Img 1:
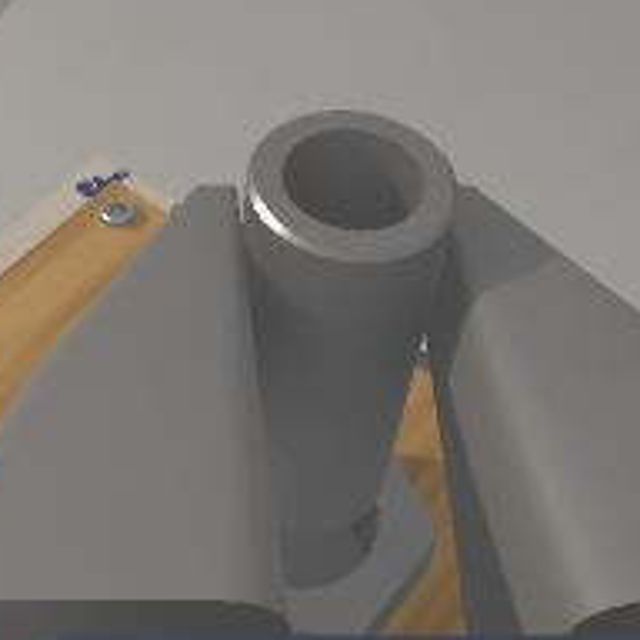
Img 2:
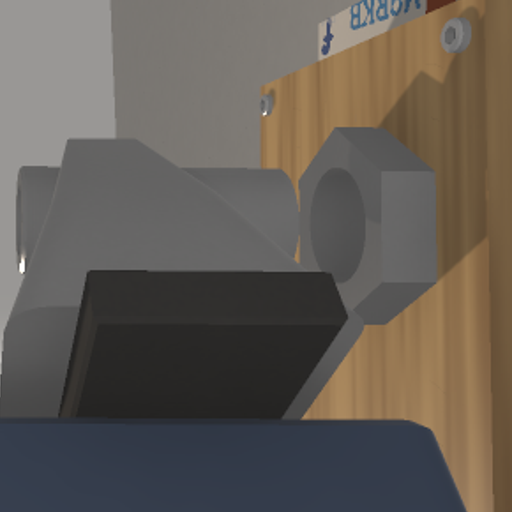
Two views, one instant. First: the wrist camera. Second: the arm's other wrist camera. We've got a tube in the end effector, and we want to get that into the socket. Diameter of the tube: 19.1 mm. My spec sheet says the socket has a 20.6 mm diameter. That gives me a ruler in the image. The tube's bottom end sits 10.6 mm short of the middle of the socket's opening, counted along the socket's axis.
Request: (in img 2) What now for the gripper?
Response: It's lined up and straight, so slide it straight in.
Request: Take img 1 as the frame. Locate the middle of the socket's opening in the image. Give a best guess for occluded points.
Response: (291, 510)
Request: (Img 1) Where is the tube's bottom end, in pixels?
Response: (302, 458)
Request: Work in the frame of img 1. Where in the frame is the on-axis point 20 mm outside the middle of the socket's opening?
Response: (309, 413)
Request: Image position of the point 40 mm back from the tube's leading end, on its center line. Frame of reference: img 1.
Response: (345, 220)
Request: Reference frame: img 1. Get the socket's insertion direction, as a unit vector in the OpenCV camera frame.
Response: [0.00, 0.68, 0.73]
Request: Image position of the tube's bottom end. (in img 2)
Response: (276, 222)
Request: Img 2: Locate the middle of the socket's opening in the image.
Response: (335, 225)
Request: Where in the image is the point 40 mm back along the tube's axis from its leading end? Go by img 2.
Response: (51, 220)
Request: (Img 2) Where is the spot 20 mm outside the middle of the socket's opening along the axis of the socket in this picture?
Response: (223, 224)
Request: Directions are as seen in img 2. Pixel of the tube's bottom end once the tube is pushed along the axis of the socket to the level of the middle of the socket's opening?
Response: (335, 222)
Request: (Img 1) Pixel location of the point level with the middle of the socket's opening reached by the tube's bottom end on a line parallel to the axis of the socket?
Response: (293, 507)
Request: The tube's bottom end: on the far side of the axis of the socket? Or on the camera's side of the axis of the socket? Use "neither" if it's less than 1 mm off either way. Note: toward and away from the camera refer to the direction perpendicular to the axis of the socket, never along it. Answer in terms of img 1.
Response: neither
